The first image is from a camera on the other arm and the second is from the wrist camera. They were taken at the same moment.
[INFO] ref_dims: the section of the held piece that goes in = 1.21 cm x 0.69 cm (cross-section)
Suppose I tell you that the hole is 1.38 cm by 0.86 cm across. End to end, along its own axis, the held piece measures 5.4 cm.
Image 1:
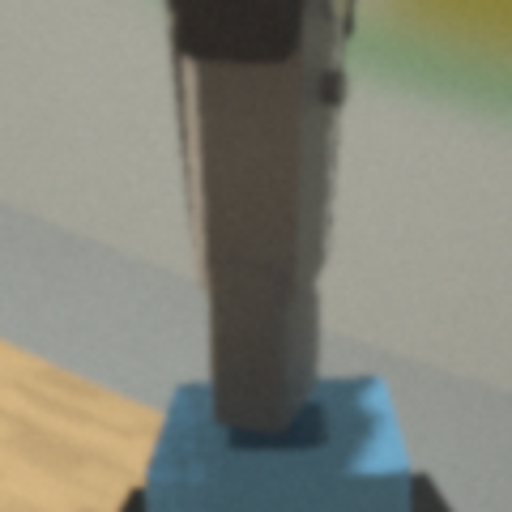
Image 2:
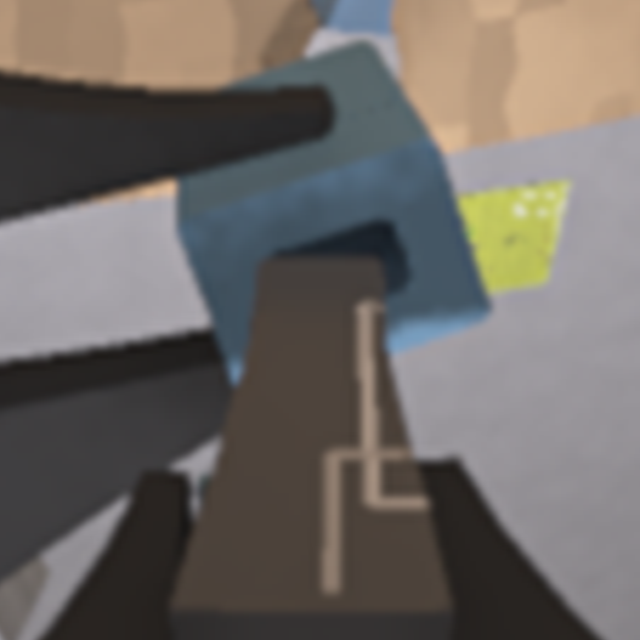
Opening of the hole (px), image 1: (278, 422)
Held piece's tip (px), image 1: (267, 400)
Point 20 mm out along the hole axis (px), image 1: (269, 217)
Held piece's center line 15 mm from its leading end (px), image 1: (265, 248)
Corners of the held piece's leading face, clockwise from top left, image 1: (253, 371), (319, 379), (282, 434), (210, 423)
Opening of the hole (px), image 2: (338, 274)
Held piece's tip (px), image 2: (319, 285)
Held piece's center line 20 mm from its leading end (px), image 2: (317, 398)
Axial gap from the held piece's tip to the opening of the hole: 3.0 mm
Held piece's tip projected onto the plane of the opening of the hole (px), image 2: (316, 273)
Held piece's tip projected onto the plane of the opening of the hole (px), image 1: (268, 430)
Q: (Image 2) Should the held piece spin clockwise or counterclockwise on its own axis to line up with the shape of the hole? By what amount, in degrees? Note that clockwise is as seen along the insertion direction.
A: 17° counterclockwise
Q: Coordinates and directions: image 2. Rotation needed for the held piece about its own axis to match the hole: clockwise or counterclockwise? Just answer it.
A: Counterclockwise
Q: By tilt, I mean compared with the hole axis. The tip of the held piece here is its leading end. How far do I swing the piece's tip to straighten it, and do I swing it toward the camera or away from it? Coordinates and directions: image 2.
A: 2°, away from the camera
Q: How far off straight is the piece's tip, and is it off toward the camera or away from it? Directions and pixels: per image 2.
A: 2°, toward the camera
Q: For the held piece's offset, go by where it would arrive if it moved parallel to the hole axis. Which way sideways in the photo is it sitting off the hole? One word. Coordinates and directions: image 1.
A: left
